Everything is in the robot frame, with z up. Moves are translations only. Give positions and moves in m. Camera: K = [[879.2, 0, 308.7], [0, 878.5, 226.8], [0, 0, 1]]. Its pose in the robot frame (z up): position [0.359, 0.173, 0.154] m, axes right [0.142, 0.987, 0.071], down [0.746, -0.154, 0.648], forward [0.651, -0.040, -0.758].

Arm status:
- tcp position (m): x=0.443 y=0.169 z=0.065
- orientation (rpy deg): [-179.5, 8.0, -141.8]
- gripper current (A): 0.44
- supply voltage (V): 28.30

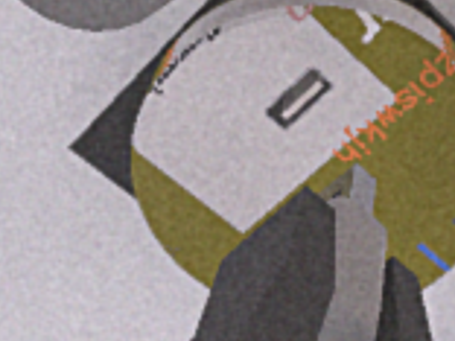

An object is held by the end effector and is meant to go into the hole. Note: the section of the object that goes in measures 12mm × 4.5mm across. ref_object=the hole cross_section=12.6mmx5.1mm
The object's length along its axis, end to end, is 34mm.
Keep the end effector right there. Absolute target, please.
x=0.443 y=0.169 z=0.065
